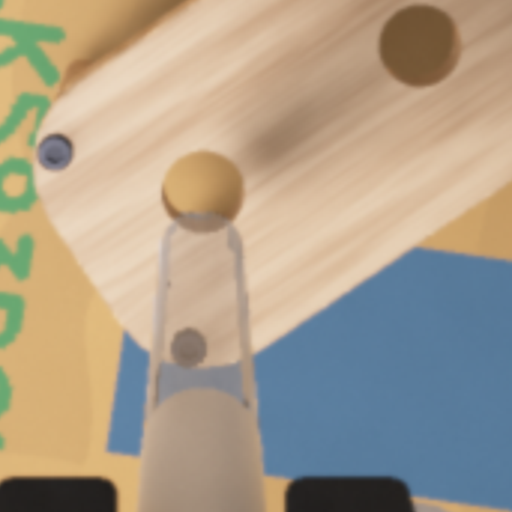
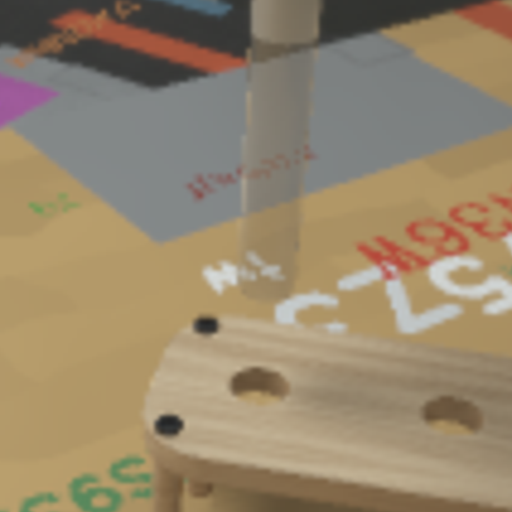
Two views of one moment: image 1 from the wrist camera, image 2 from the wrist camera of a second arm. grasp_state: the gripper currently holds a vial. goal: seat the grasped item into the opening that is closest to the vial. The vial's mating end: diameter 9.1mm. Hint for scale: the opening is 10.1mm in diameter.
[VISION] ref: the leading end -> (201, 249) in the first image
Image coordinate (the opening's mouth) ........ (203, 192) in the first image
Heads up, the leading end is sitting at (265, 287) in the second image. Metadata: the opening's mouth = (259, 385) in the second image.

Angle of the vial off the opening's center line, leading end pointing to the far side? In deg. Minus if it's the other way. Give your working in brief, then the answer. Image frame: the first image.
If it were straight, the vial would be seen about 20° from end-on
It's seen about 20° from end-on
Its back end leans 20 - 20 = 0°
Answer: 0
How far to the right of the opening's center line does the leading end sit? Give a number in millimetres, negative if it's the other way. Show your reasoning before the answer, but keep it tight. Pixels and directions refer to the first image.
Leading end at (201, 249), opening at (203, 192)
Gap along the axis ≈ 18.9 mm
Pushed straight in, it lands at (200, 191)
Its miss has a component of 2.3 px left
Scale that way ≈ 8.27 px/mm
Offset = 2.3 / 8.27 = 0.3 mm
Answer: -0.3
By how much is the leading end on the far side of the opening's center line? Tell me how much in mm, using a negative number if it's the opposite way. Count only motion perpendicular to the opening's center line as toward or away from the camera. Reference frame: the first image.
-0.1
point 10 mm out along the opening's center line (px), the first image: (203, 221)
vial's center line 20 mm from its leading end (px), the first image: (201, 329)
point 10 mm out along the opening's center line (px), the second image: (263, 335)
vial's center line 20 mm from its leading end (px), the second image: (274, 171)
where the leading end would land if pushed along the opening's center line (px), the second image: (258, 385)
